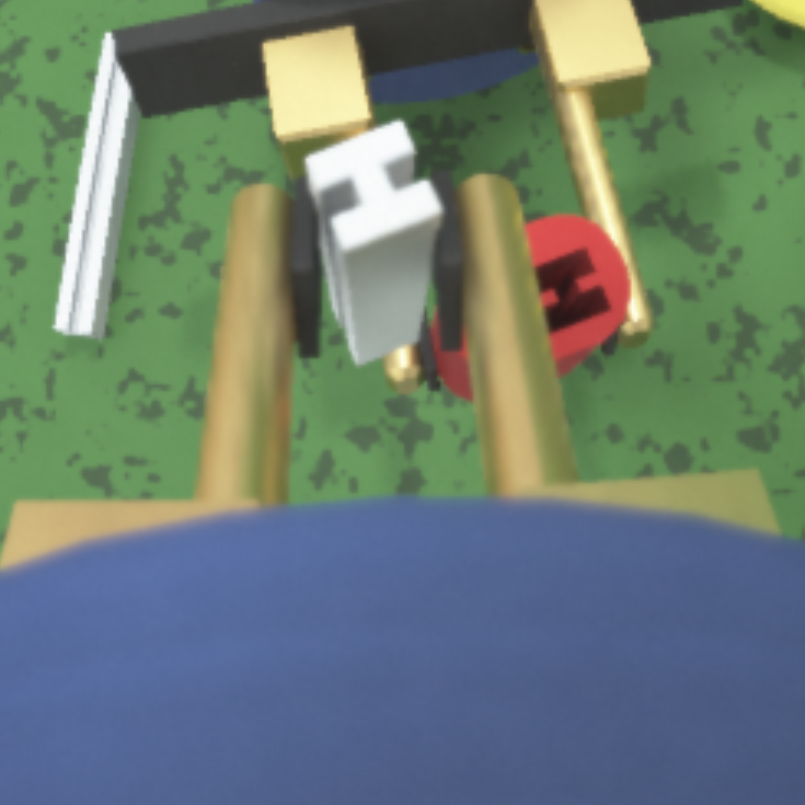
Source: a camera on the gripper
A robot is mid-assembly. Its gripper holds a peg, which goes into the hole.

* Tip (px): [374, 325]
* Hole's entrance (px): [567, 290]
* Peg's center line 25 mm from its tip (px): [374, 290]
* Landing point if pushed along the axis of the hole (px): [374, 327]
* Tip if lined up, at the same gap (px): [569, 288]

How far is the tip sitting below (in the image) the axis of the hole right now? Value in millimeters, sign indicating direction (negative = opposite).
5.0

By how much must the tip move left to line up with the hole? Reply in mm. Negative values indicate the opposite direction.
-26.8

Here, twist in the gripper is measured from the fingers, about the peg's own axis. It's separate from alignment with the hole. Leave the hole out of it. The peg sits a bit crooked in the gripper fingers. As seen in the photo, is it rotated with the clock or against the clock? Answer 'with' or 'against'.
against
